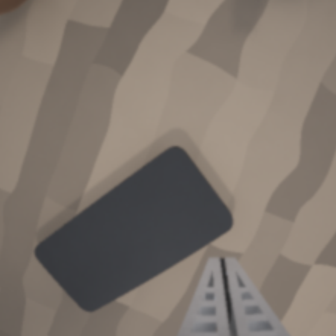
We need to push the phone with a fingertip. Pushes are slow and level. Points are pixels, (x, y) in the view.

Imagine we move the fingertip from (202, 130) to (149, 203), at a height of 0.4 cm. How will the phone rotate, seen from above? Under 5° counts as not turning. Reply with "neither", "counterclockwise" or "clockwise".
neither
